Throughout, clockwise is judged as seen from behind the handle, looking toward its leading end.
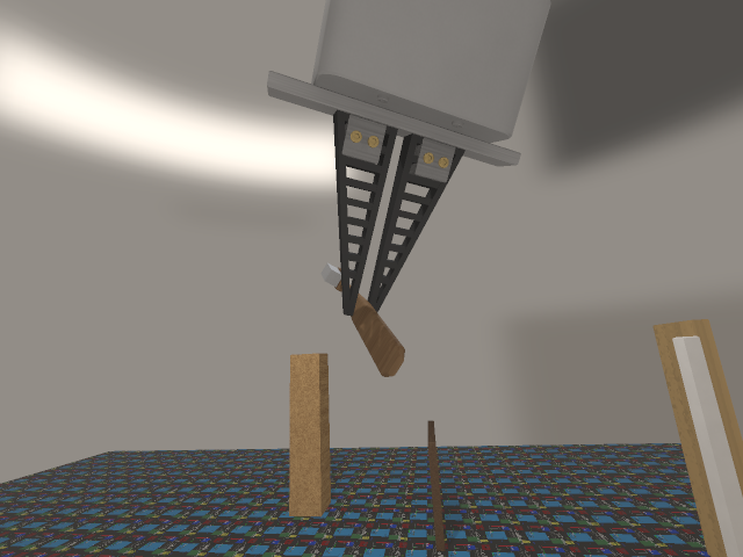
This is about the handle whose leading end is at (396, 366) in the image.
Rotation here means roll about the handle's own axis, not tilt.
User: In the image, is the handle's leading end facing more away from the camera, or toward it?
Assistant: Toward
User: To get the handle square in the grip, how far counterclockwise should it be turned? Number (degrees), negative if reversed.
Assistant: -19
